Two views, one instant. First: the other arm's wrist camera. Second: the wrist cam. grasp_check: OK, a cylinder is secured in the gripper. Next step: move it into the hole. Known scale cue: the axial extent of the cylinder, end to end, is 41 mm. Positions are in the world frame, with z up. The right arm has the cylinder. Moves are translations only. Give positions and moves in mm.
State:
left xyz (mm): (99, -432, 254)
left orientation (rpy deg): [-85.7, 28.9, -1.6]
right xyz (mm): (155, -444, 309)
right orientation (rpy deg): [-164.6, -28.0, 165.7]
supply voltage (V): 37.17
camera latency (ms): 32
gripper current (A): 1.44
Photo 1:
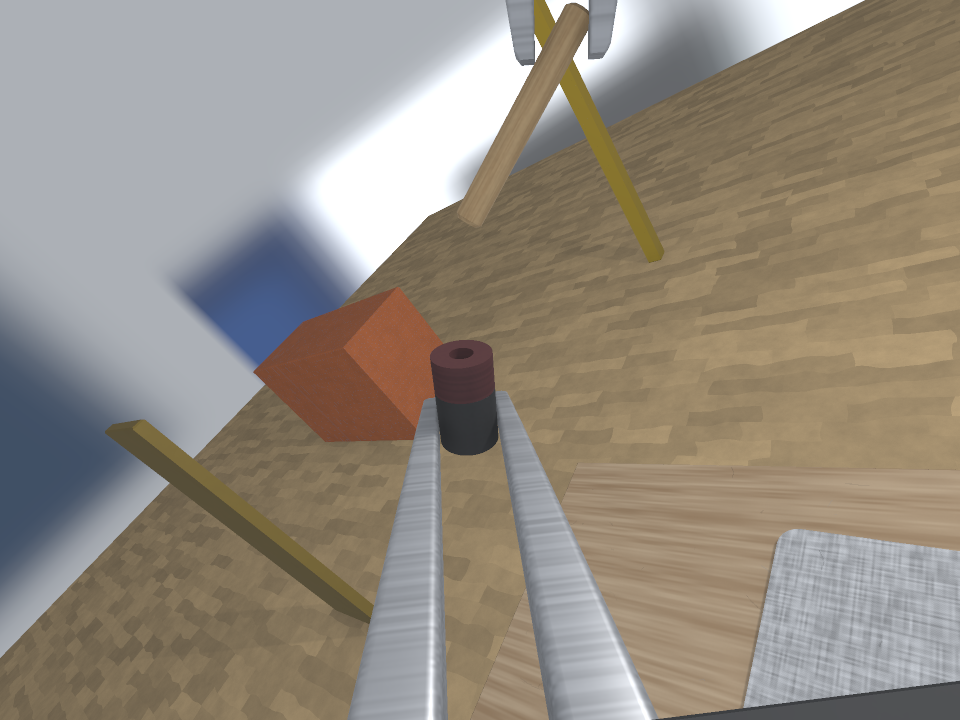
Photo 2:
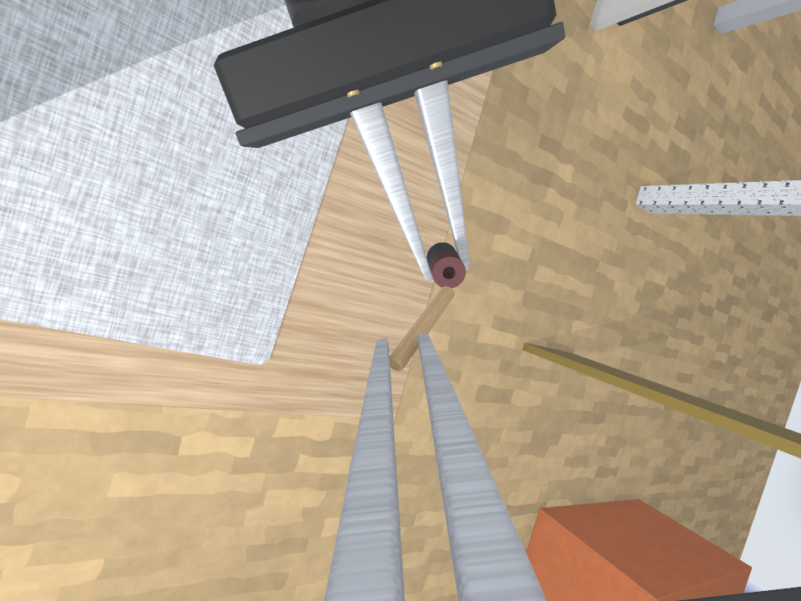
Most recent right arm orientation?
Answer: [-164.6, -28.0, 165.7]

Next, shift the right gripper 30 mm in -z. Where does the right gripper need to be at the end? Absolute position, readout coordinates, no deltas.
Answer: (155, -444, 279)
